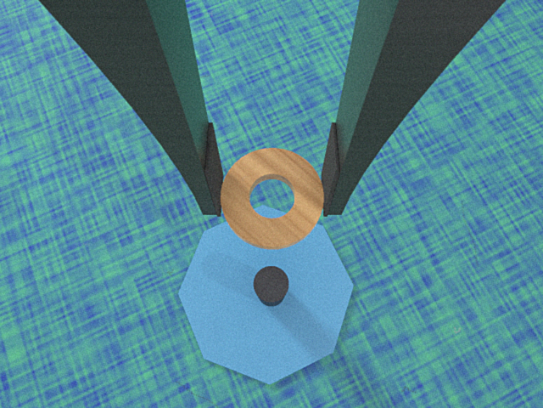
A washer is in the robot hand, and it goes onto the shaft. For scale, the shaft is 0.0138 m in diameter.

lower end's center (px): (272, 200)
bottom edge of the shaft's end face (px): (271, 302)
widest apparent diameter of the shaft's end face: 36 px
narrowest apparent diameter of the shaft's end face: 36 px
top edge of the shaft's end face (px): (271, 265)
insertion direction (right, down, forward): [0.00, 0.28, 0.96]
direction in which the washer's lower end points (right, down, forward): [0.00, 0.28, 0.96]
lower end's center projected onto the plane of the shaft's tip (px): (272, 216)

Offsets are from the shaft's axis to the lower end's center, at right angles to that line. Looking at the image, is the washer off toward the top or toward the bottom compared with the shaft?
It's off toward the top of the image.
